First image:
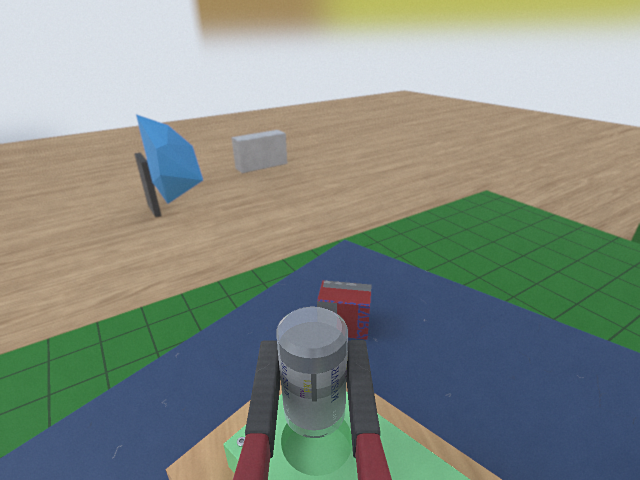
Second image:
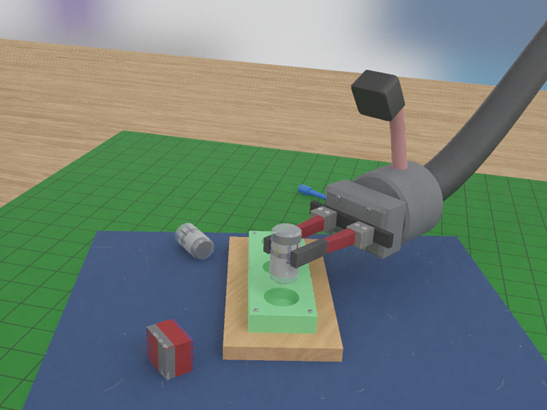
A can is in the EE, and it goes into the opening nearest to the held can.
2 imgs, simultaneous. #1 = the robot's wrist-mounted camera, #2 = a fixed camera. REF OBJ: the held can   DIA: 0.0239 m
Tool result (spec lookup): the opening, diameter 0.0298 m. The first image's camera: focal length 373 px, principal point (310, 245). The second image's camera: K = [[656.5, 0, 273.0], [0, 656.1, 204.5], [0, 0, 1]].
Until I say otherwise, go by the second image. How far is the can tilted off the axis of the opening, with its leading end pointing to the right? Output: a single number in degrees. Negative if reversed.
0

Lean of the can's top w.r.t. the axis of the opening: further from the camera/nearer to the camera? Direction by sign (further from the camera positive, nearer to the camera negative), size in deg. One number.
0

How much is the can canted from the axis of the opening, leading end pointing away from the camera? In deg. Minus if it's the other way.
0
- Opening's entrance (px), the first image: (316, 438)
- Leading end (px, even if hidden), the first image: (314, 412)
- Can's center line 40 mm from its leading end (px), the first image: (312, 337)
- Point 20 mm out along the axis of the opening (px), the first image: (315, 408)
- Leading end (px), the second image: (283, 278)
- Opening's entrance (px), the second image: (281, 296)
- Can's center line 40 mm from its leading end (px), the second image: (286, 234)
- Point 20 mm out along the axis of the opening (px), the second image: (282, 275)
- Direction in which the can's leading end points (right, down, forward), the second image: [-0.06, 0.92, 0.40]
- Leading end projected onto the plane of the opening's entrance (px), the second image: (282, 296)
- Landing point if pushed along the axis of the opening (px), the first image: (315, 439)
